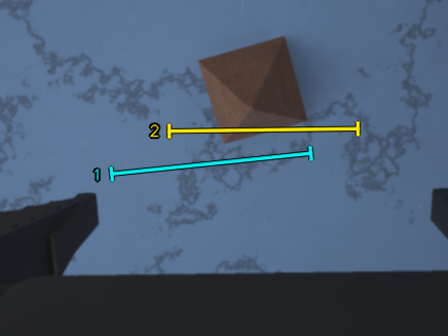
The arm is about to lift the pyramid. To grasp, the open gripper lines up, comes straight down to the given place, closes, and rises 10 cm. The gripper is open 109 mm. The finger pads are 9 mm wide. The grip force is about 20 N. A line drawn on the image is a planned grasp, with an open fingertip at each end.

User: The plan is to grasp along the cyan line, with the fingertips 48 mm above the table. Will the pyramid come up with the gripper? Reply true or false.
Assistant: false
